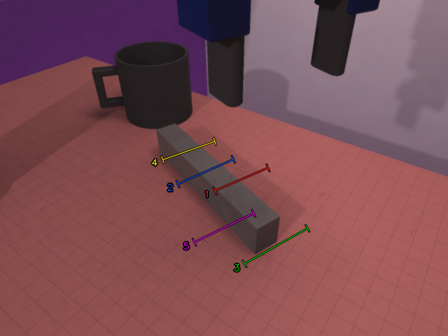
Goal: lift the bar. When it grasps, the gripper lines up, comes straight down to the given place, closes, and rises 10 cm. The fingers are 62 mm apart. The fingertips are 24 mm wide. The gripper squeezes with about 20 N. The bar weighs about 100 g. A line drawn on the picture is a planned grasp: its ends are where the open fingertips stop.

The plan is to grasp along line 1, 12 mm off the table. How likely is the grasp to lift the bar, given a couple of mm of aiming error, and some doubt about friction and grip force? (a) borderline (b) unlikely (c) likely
b
